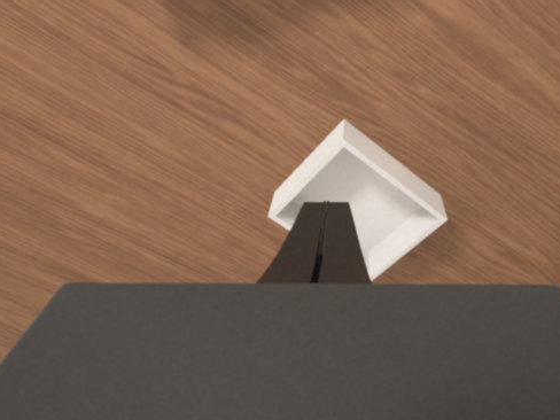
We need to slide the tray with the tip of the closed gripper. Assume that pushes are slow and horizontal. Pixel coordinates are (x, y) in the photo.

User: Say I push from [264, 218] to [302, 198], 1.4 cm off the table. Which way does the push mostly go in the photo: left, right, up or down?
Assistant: right

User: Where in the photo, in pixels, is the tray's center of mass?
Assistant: [357, 201]

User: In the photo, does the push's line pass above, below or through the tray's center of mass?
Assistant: Above it

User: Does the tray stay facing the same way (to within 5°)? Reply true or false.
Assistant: false
